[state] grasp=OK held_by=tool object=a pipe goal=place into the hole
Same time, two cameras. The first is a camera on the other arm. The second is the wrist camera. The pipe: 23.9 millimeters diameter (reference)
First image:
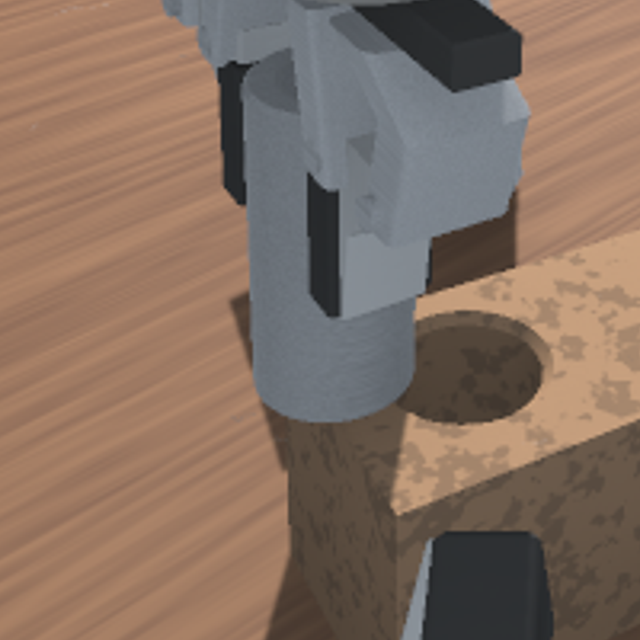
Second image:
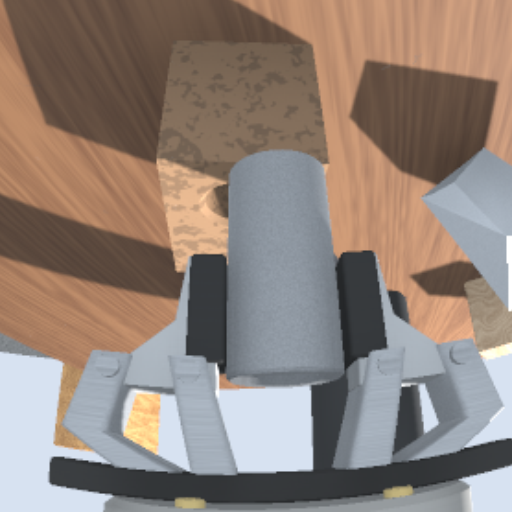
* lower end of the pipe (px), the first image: (335, 369)
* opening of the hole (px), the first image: (465, 364)
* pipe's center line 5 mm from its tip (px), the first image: (334, 342)
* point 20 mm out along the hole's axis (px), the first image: (469, 257)
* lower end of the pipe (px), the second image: (277, 177)
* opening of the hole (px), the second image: (248, 206)
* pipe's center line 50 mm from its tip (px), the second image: (285, 380)
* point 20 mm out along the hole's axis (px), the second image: (248, 272)
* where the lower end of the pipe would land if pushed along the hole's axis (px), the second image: (276, 170)
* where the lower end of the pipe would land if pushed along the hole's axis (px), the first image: (335, 380)

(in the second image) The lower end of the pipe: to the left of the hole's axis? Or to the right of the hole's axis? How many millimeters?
right, 7.8 mm

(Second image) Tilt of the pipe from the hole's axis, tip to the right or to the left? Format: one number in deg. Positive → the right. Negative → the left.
0

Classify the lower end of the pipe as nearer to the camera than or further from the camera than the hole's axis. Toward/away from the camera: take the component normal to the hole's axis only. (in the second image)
nearer

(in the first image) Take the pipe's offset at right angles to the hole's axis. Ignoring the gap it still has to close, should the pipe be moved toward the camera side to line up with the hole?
No

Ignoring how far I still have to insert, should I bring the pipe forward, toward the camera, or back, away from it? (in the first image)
I should bring it back.
